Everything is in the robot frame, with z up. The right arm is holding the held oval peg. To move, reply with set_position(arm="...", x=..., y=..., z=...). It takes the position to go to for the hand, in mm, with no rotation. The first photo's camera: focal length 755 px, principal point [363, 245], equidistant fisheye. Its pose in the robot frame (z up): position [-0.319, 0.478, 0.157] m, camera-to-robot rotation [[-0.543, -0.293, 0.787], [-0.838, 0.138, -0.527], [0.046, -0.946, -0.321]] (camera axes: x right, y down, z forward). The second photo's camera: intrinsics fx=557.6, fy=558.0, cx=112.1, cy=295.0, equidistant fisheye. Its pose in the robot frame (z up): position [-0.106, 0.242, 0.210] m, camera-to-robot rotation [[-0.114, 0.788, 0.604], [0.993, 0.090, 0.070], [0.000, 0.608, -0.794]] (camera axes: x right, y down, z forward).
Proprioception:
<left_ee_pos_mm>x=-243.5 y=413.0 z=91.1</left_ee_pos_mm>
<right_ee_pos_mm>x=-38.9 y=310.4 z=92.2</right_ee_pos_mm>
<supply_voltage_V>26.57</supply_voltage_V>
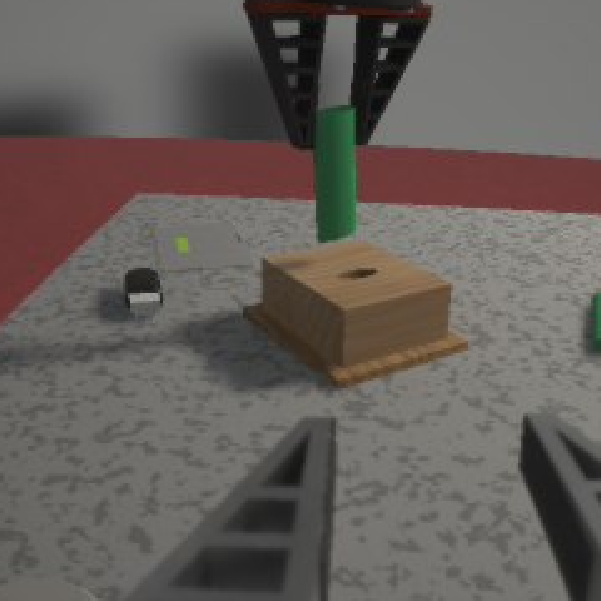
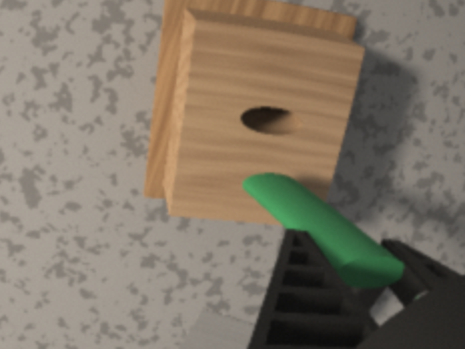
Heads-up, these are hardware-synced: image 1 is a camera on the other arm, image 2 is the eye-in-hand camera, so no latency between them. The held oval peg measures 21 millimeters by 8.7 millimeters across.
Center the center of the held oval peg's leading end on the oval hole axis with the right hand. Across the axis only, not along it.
set_position(arm="right", x=-56.7, y=309.9, z=92.2)

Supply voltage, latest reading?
26.57 V

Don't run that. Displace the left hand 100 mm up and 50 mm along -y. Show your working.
Now at x=-243.5 y=413.0 z=91.1
Move by x=0.0 y=-50.0 z=100.0
x: -243.5 + 0.0 = -243.5
y: 413.0 - 50.0 = 363.0
z: 91.1 + 100.0 = 191.1
=> set_position(arm="left", x=-243.5, y=363.0, z=191.1)
